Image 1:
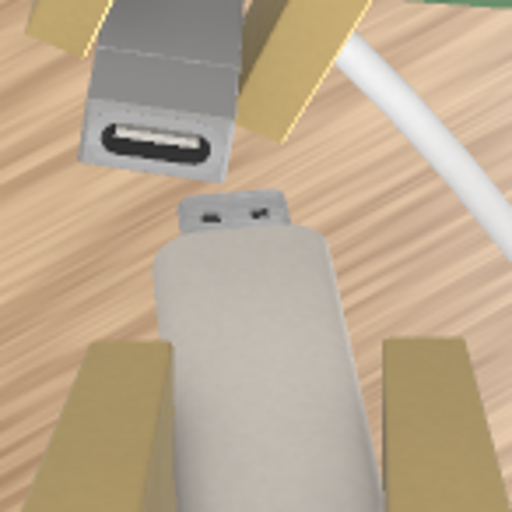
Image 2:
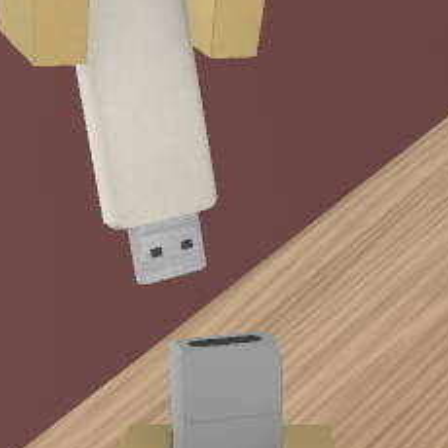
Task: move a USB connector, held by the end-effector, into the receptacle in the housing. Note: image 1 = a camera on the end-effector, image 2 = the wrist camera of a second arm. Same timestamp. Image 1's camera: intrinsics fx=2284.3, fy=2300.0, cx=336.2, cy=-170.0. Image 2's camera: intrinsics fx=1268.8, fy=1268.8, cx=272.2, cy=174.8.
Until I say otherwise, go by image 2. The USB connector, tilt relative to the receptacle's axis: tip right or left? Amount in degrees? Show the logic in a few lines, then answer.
Tip at (172, 275)
20 mm back along its center line: (142, 99)
If it were straight, that would be at (167, 96)
The difference has a component of 24.9 px left
At about 9.21 px/mm, that's 24.9 / 9.21 = 2.7 mm
Its back end leans asin(2.7 / 20) = 8° that way, so its tip points right
Answer: right, 8°
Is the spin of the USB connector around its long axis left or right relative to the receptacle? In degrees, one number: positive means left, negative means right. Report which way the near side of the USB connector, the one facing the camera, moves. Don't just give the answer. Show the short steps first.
Across its tip, its midline runs from (138, 284) to (205, 266)
Matched to the receptacle, that would run from (136, 283) to (207, 267)
So it's rolled about 11° right
Answer: -11
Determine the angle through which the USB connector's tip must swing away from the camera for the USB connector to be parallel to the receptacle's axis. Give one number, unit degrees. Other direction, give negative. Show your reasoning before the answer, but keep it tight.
If it were straight, the USB connector would be seen about 77° from end-on
It's seen about 75° from end-on
Its back end leans 77 - 75 = 2° toward the camera, so its tip points away from the camera
Answer: -2
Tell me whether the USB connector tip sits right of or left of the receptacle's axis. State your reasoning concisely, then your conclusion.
Tip at (172, 275), receptacle at (225, 341)
Gap along the axis ≈ 8.6 mm
Pushed straight in, it lands at (174, 349)
Its miss has a component of 51.1 px left
Scale that way ≈ 8.8 px/mm
Offset = 51.1 / 8.8 = 5.8 mm
Answer: left
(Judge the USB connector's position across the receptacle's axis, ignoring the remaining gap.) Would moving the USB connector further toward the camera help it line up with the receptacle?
No
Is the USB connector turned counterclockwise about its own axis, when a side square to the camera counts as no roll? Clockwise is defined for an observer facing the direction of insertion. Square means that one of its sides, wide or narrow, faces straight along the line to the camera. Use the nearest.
yes
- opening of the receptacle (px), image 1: (155, 143)
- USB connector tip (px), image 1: (231, 203)
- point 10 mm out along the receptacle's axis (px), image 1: (146, 216)
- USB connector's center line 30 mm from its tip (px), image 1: (276, 477)
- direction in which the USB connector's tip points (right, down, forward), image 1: [-0.14, -0.44, 0.89]
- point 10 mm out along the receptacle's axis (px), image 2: (223, 256)
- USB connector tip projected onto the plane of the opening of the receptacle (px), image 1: (236, 141)
